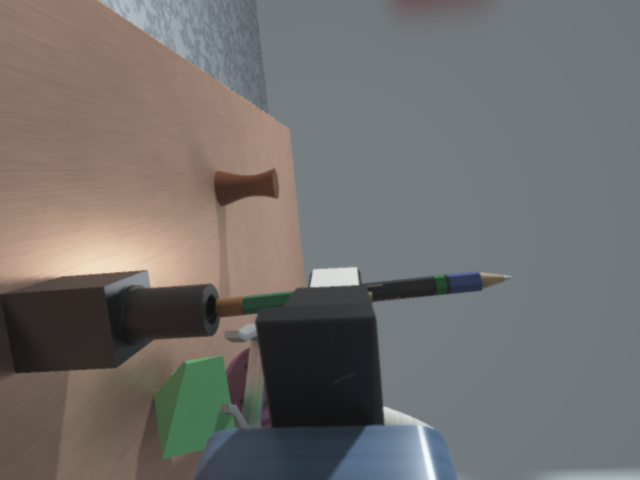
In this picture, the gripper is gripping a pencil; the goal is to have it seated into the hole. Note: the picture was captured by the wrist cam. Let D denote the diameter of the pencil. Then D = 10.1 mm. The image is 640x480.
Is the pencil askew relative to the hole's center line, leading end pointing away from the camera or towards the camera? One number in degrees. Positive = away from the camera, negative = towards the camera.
2
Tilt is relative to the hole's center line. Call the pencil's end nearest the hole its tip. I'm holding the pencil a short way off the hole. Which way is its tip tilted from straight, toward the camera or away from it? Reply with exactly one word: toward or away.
away
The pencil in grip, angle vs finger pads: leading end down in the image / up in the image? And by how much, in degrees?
4° down
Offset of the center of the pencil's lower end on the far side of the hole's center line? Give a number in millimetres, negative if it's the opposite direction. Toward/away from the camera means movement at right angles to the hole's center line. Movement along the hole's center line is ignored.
4.0
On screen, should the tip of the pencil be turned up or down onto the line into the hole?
up
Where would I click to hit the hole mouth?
x=211, y=309
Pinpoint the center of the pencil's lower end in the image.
x=217, y=308
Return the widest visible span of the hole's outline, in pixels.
27
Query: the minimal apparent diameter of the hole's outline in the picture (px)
10
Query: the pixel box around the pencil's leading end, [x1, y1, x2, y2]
[214, 300, 220, 316]
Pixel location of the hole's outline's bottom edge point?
x=212, y=323
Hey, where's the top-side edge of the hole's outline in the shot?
x=211, y=296
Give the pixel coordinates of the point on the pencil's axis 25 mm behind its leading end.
x=263, y=303
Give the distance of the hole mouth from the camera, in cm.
21.0 cm
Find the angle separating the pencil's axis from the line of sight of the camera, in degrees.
68
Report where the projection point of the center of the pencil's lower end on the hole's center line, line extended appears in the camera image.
x=215, y=309
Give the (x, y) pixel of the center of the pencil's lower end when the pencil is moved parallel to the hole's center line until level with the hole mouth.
x=214, y=308
